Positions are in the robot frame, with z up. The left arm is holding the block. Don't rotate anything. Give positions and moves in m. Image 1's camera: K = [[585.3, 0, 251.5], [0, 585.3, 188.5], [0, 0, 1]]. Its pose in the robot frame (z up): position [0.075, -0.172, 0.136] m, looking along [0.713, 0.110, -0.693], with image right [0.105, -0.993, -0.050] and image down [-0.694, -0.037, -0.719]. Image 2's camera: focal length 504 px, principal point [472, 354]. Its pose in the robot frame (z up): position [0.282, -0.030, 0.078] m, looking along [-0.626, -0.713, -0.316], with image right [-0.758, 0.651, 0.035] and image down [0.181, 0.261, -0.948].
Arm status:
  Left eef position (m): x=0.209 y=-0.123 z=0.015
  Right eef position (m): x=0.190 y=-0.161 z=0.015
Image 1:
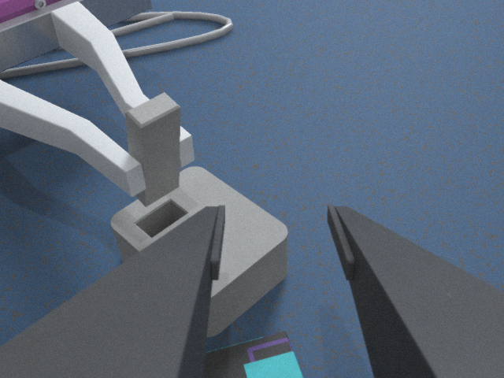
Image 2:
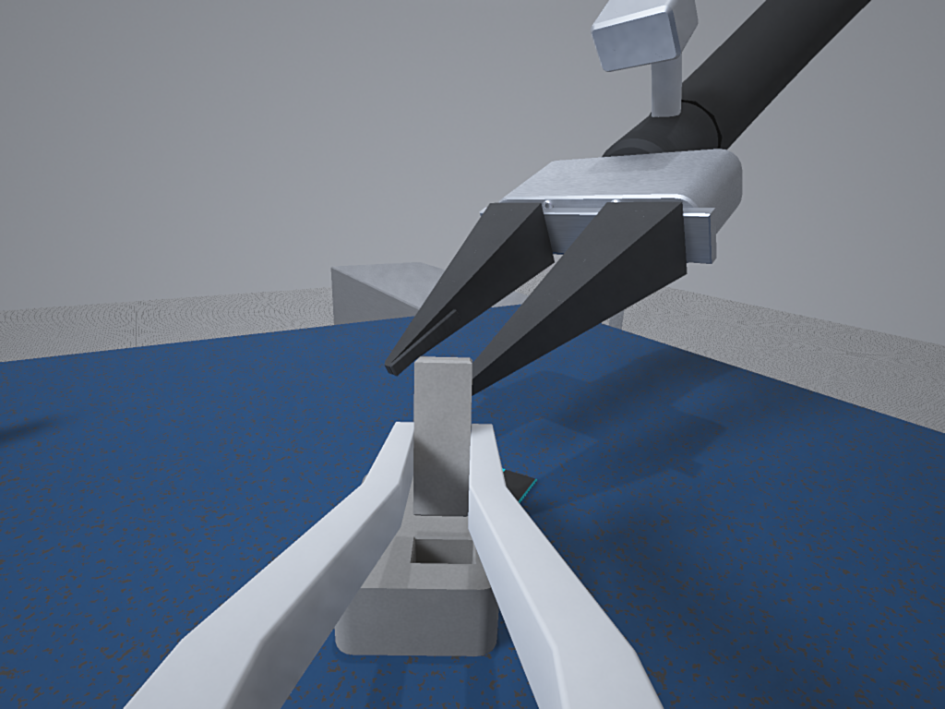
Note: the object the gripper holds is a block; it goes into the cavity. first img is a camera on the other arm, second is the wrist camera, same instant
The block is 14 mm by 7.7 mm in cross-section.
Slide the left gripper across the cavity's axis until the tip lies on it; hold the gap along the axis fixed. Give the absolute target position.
x=0.208 y=-0.123 z=0.015

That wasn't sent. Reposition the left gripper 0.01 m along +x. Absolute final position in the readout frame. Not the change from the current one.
x=0.219 y=-0.123 z=0.015
